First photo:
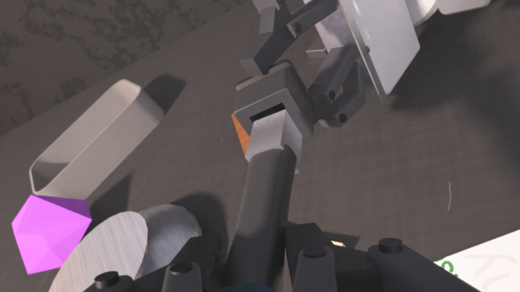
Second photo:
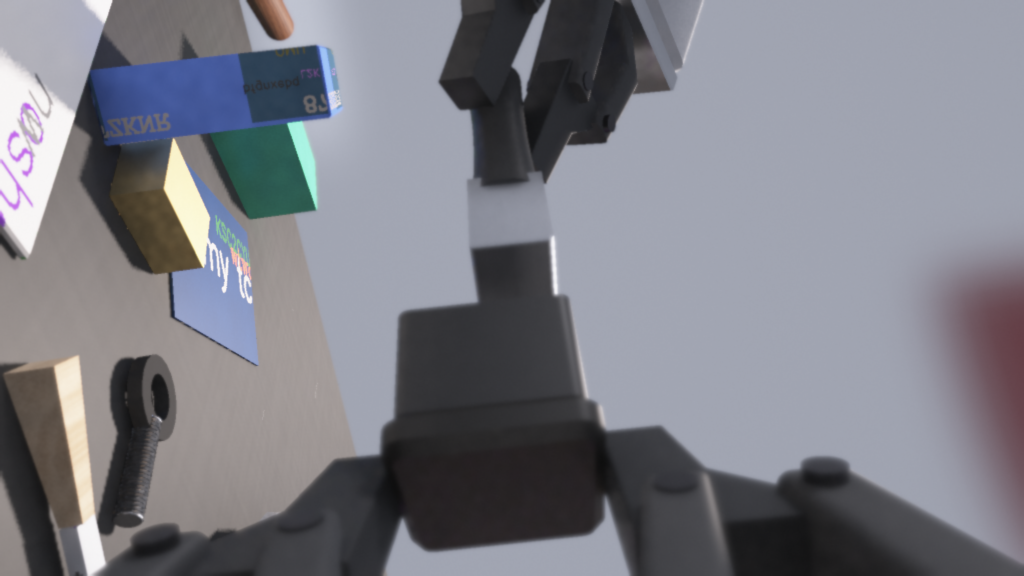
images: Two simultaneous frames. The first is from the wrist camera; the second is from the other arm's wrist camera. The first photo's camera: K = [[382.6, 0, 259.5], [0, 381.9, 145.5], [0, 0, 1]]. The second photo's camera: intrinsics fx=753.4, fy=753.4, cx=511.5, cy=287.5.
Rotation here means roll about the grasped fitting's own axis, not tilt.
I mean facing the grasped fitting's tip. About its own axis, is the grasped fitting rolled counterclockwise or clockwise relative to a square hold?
clockwise
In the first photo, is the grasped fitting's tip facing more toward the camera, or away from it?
away
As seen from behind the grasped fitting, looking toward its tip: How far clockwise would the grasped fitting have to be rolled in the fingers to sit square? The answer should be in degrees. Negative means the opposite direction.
+24
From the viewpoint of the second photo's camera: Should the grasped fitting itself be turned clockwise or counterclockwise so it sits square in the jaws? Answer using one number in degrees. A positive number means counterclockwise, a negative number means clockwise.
+24
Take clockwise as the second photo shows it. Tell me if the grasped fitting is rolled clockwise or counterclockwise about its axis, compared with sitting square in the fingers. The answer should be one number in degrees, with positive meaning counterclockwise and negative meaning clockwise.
-24
